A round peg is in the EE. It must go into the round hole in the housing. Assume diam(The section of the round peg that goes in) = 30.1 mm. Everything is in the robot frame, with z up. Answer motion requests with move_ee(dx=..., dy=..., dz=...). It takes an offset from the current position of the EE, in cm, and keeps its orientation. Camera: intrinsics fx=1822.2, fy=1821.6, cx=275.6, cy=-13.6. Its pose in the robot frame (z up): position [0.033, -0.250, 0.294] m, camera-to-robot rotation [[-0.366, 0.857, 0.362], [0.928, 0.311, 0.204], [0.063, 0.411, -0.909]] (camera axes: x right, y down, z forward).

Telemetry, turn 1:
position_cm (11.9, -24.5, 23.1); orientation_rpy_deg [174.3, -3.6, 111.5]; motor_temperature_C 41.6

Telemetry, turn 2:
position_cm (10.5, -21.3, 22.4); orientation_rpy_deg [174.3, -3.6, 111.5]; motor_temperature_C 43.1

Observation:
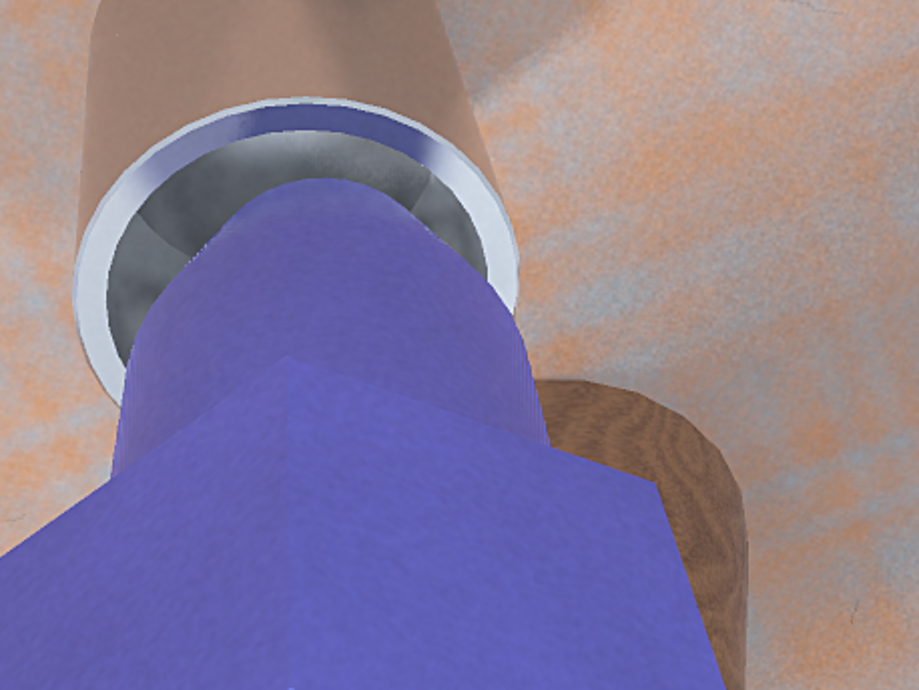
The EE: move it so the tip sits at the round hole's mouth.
move_ee(dx=0.3, dy=-0.1, dz=-0.2)

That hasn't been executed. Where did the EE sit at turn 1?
(11.9, -24.5, 23.1)

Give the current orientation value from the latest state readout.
[174.3, -3.6, 111.5]
